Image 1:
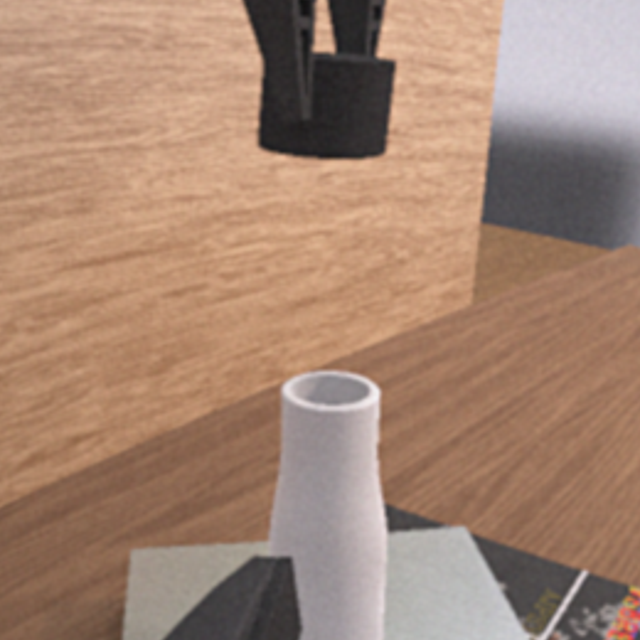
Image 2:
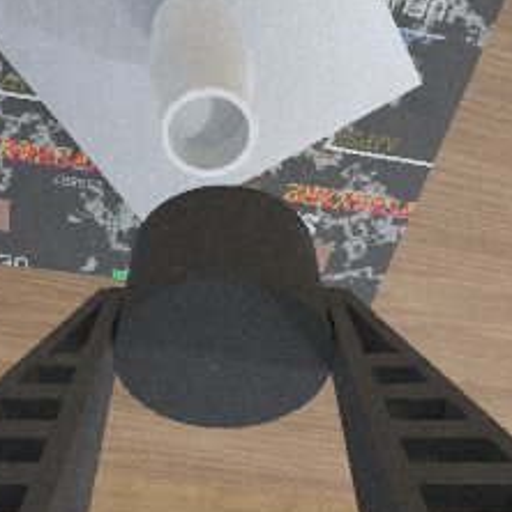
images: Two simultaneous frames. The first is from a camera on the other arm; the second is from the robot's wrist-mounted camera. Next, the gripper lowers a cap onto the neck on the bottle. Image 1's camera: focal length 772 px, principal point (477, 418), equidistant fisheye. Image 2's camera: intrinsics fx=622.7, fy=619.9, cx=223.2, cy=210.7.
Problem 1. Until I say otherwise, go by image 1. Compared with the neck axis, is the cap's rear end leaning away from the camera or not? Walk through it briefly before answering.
If it were straight, the cap would be seen about 85° from end-on
It's seen about 80° from end-on
Its rear end leans 85 - 80 = 5° toward the camera, so its leading end points away from the camera
So: No
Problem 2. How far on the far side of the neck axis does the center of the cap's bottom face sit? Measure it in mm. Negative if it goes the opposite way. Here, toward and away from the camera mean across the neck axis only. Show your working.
Image 1: leading end at (321, 147), neck at (330, 389)
Image 2: leading end at (223, 260), neck at (208, 134)
Let g be the gap along the axis, d the offset away from image 1's camera, and s the offset to the right in image 1
s ≈ -5.6 mm
In image 1 it looks 63.8 mm out along the axis: 0.92 g + 0.39 d + 0.01 s = 63.8
In image 2 it looks 0.0 mm across the axis (right is positive): 0.95 d + 0.3 s = 0.0
Solving: g = 68.7 mm, d = 1.8 mm
So: +1.8
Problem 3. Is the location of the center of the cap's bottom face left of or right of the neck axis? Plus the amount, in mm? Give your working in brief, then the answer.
Leading end at (321, 147), neck at (330, 389)
Gap along the axis ≈ 68.6 mm
Pushed straight on, it lands at (311, 386)
Its miss has a component of 19.2 px left
Scale that way ≈ 3.43 px/mm
Offset = 19.2 / 3.43 = 5.6 mm
So: Left, 5.6 mm
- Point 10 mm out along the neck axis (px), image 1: (331, 356)
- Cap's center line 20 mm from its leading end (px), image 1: (328, 73)
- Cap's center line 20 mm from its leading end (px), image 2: (223, 338)
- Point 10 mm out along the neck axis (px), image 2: (210, 149)
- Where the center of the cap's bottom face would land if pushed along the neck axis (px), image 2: (206, 115)
